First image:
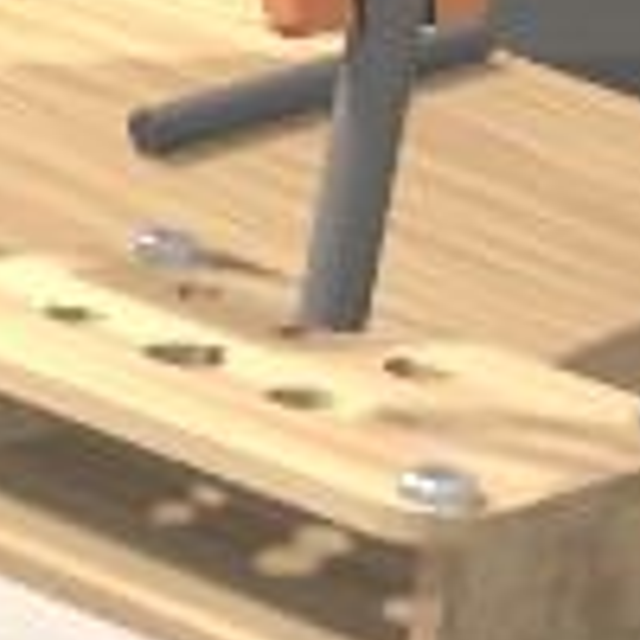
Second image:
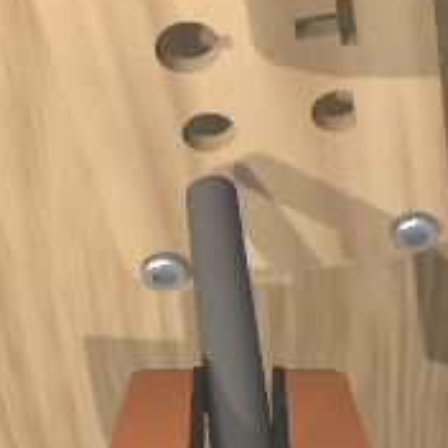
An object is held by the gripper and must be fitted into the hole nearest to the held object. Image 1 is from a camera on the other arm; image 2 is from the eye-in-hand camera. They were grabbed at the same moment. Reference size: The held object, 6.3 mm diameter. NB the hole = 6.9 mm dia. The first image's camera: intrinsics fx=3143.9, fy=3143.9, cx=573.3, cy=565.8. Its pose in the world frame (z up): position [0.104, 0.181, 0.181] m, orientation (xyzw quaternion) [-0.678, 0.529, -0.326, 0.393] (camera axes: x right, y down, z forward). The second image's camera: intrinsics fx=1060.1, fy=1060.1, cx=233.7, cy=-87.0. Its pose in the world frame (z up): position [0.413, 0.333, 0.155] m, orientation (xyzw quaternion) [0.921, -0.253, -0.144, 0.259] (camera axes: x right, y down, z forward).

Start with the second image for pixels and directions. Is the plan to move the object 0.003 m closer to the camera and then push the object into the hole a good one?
Not yet. Tilt the object's back end 3.4 degrees left, pivoting on its leading end. Then make that move, and guide it straight in.
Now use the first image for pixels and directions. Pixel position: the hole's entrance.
x=304, y=397
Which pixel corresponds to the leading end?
x=332, y=322
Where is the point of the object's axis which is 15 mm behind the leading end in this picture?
x=361, y=156
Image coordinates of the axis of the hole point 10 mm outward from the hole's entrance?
x=316, y=290
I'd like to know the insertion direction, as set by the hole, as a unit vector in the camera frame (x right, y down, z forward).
[-0.14, 0.93, 0.34]
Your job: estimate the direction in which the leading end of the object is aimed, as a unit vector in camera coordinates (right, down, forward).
[-0.20, 0.93, 0.31]
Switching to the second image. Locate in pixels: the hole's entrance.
x=209, y=133
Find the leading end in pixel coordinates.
x=211, y=193
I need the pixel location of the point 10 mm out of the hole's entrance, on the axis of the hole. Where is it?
x=212, y=191
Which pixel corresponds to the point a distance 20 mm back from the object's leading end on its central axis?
x=228, y=336
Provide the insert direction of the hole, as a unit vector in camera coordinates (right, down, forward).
[-0.05, -0.53, 0.85]
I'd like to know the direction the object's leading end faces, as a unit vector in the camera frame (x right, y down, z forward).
[-0.11, -0.54, 0.83]
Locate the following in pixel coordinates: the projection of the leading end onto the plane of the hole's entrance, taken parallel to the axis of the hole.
x=208, y=147
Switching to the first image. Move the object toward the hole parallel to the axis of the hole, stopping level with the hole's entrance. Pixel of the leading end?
x=322, y=406
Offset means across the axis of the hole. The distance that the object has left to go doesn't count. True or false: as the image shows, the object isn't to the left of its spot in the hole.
True
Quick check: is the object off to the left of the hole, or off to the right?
It's off to the right.
